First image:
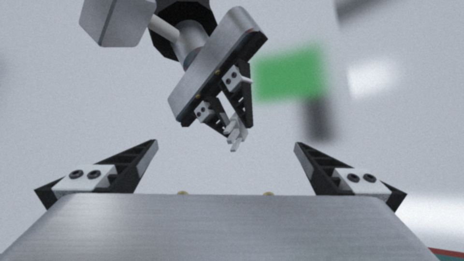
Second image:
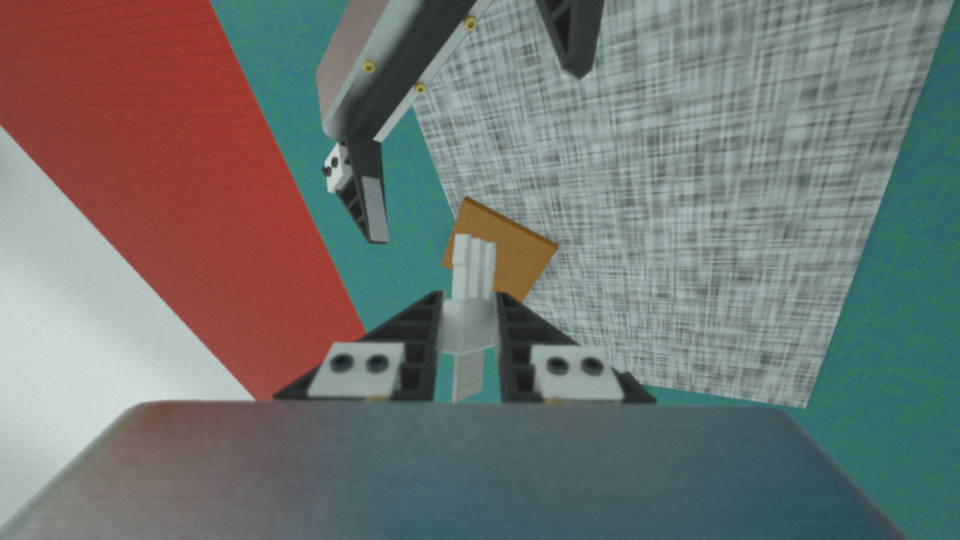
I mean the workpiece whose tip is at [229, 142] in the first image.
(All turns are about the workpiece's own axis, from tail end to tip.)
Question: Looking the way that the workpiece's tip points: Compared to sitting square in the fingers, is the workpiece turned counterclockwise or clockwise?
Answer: counterclockwise
